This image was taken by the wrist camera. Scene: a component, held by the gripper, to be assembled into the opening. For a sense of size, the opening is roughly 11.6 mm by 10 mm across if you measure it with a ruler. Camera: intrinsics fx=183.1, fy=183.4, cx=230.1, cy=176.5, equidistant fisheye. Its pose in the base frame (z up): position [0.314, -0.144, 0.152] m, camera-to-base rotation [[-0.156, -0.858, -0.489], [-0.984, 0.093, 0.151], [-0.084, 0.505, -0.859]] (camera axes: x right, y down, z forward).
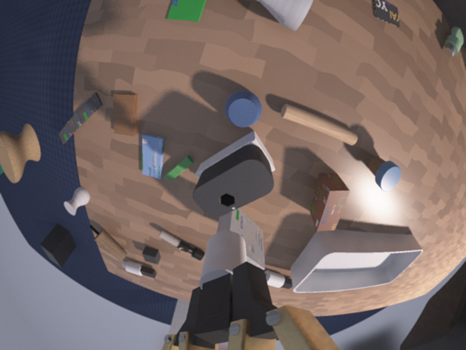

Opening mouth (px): (227, 200)
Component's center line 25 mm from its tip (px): (225, 259)
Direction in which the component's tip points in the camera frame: [0.02, -0.30, 0.95]
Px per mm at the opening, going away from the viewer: 1.1
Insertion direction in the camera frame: [0.08, -0.50, 0.86]
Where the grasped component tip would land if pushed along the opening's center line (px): (229, 212)
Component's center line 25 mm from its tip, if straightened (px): (222, 265)
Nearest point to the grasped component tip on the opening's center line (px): (223, 221)

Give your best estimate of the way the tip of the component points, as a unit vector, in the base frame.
[-0.21, 0.10, -0.97]

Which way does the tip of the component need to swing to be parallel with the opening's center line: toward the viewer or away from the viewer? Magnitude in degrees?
13.2 degrees toward

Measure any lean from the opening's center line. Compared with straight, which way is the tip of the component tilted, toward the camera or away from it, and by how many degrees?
Away from the camera, 13.2°

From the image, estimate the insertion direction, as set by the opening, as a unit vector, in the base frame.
[0.00, 0.00, -1.00]

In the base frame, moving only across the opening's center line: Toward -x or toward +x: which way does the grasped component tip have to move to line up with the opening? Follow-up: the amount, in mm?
11.1 mm +x

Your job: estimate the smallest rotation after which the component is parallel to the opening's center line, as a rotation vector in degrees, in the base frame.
[-6, -12, 0]

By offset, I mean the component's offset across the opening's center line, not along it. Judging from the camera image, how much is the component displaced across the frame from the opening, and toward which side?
3.2 mm toward the right

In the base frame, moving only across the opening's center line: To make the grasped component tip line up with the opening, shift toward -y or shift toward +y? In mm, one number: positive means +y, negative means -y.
+0.2

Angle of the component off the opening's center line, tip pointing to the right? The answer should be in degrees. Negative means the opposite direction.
-2.0

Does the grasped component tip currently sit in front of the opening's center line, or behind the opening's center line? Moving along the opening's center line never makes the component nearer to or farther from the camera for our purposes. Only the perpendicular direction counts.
Behind

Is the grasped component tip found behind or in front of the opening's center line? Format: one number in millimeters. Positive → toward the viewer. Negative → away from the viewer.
-10.6
